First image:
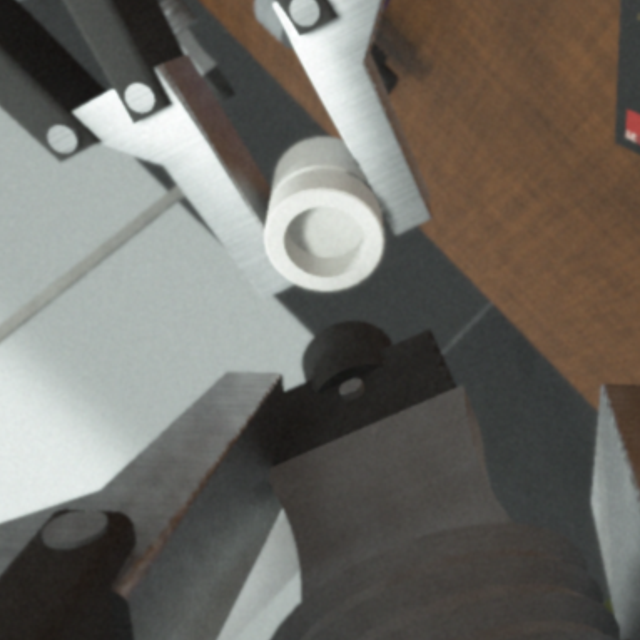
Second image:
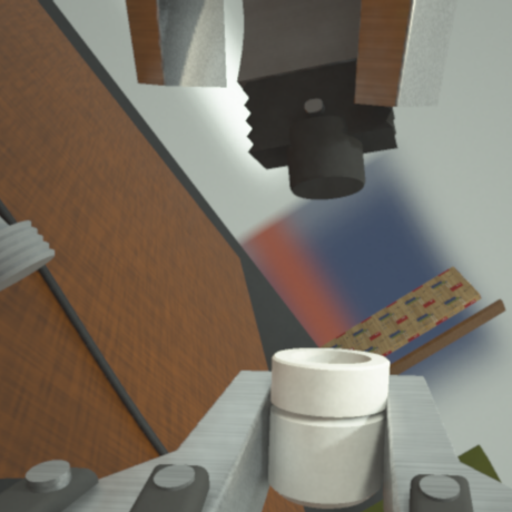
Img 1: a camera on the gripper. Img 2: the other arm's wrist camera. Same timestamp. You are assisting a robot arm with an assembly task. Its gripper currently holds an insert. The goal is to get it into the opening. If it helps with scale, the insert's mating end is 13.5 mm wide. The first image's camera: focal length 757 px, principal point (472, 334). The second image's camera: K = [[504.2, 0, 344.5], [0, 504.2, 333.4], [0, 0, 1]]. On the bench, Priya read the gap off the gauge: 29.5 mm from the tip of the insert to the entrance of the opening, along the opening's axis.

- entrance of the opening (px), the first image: (325, 242)
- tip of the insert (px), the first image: (347, 355)
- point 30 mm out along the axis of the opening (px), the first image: (321, 347)
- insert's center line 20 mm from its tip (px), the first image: (378, 454)
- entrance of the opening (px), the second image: (331, 356)
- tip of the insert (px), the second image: (328, 189)
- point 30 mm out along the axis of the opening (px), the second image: (340, 182)
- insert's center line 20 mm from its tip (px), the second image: (317, 78)
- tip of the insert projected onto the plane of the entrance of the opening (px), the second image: (320, 352)
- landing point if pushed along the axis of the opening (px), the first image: (346, 253)
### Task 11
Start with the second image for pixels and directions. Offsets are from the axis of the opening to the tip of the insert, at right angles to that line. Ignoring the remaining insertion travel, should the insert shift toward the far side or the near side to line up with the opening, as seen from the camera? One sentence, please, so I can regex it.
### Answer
It should shift toward the near side.
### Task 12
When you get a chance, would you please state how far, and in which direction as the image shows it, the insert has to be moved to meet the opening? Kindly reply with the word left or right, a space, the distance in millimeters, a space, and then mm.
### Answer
right 2.0 mm
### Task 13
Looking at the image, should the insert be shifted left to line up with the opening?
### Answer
No
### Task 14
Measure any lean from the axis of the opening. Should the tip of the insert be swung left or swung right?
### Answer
It should be swung left.
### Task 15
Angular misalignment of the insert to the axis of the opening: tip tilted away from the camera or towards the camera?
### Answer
towards
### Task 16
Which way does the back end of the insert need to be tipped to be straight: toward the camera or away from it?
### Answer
The back end needs to be tipped toward the camera.
